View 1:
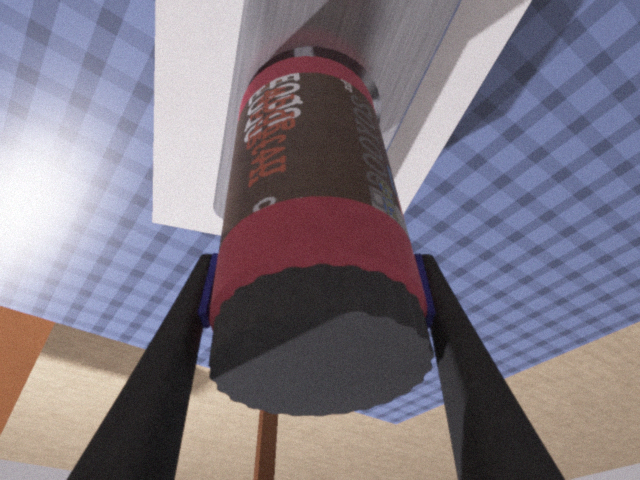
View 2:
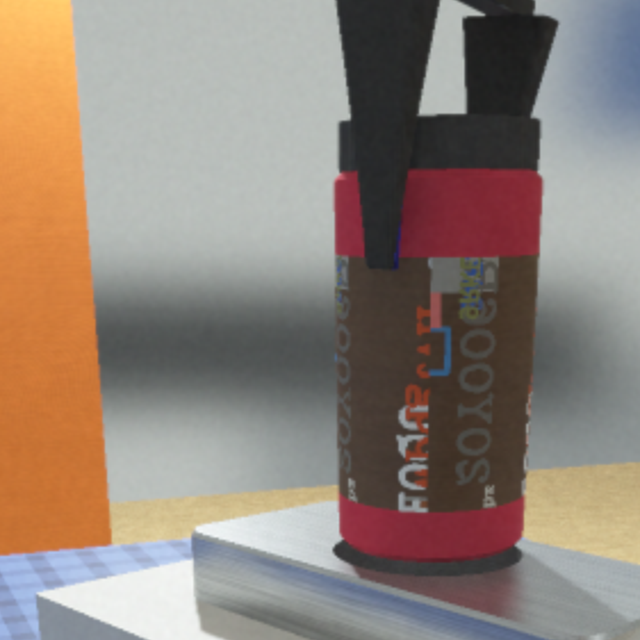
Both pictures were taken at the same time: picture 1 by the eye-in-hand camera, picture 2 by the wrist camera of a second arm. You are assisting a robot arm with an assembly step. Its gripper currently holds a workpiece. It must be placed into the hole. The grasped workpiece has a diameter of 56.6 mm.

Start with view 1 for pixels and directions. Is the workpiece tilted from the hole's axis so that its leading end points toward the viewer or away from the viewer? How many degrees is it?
0°
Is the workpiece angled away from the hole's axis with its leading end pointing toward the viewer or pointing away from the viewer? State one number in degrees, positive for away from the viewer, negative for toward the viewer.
0
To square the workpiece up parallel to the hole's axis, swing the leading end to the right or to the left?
Right
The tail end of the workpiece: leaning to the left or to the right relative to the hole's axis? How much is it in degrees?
Right, 3°
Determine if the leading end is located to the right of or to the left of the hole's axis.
Left
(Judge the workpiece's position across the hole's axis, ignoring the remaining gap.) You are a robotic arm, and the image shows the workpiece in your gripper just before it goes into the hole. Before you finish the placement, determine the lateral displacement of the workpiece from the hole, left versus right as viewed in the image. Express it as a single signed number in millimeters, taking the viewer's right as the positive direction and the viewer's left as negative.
-2.2 mm
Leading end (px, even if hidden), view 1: (307, 120)
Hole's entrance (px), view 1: (312, 115)
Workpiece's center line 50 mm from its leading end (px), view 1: (311, 199)
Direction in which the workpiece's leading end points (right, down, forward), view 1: [-0.05, -0.73, 0.68]
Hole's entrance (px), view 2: (427, 550)
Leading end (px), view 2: (430, 536)
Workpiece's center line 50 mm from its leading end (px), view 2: (434, 369)
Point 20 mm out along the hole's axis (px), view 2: (429, 486)
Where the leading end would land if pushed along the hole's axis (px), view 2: (430, 549)
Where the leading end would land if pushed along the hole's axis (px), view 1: (307, 115)
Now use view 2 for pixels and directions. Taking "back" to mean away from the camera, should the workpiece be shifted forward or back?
forward
